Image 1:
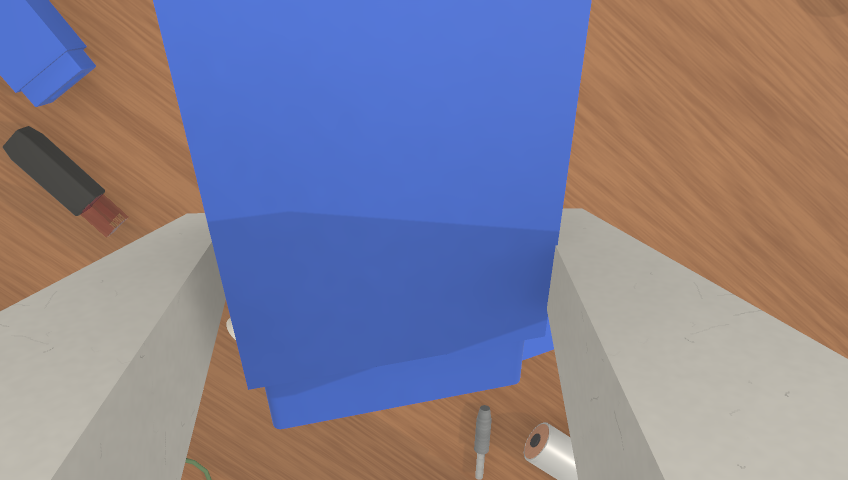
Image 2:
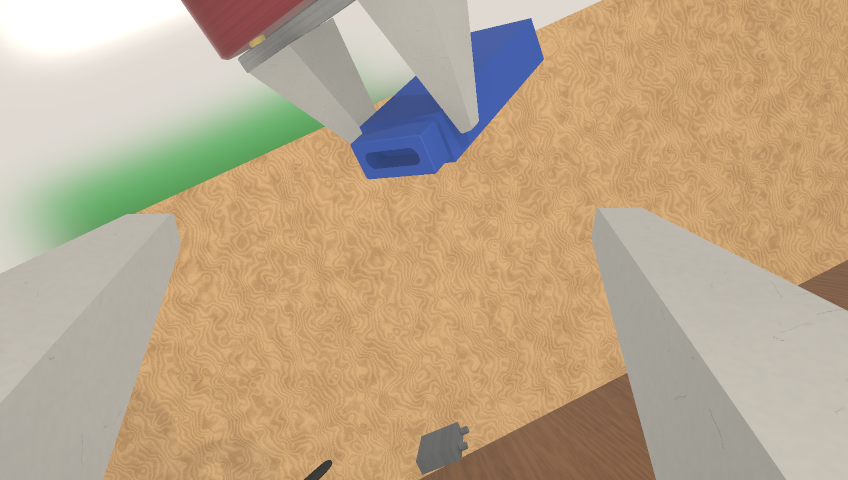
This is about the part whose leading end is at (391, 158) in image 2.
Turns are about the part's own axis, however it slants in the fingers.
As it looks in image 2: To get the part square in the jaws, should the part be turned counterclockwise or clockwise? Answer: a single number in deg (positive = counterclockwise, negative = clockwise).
12
